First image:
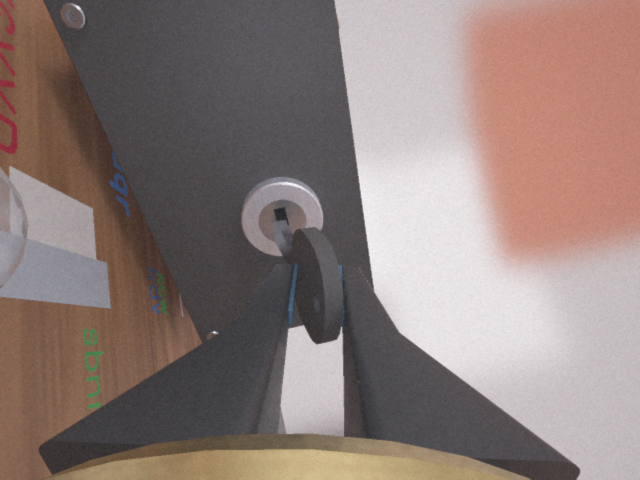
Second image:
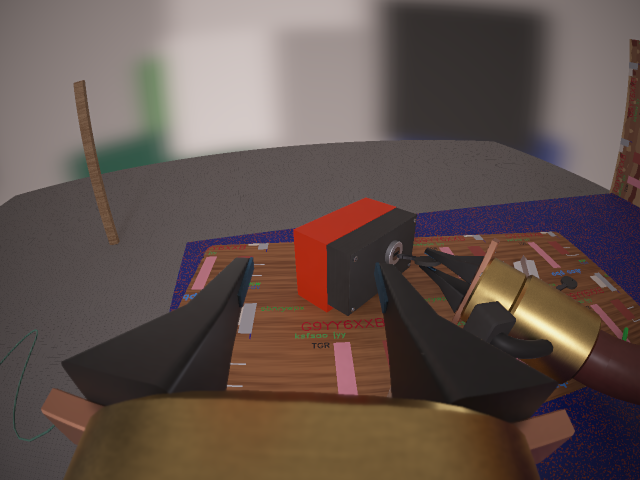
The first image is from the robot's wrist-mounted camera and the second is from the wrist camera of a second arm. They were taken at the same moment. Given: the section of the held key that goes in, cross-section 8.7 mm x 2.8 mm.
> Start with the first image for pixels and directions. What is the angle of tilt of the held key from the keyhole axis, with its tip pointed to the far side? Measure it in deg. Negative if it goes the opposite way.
2.4
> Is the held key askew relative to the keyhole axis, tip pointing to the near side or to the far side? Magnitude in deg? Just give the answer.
Far side, 2.4 degrees
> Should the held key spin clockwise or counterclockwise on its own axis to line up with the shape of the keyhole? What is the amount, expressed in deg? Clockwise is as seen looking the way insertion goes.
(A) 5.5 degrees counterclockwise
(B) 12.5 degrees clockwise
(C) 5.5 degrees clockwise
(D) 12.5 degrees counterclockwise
D
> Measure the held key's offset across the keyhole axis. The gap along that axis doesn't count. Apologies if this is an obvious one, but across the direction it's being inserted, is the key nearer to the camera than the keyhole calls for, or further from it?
further
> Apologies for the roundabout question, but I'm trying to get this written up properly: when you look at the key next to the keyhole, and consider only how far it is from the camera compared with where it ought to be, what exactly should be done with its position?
Move it closer to the camera
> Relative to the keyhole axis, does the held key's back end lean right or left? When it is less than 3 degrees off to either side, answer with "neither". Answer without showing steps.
Right
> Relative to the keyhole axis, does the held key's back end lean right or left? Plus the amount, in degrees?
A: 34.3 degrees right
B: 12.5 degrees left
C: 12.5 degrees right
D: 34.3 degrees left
C
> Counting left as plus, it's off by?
1.7 mm
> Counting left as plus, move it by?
-1.7 mm
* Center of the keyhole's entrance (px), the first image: (282, 221)
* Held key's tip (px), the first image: (277, 226)
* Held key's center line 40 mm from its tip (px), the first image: (322, 297)
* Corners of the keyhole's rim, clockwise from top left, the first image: (273, 209), (284, 206), (291, 233), (280, 236)
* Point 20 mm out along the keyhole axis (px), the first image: (285, 254)
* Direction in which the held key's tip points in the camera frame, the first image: [-0.33, -0.41, 0.85]
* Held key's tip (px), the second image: (397, 255)
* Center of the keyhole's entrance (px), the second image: (396, 253)
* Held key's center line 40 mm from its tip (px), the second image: (432, 261)
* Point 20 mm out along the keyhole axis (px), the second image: (413, 260)
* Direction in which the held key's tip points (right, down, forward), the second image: [-0.68, -0.12, 0.72]
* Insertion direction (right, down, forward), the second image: [-0.71, -0.32, 0.63]
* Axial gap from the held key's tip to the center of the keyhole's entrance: 1.4 mm
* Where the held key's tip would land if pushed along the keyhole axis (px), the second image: (396, 255)
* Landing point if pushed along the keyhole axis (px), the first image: (277, 224)
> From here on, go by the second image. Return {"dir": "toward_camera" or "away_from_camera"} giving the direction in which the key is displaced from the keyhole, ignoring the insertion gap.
{"dir": "away_from_camera"}
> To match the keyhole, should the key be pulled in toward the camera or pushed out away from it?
Pulled in
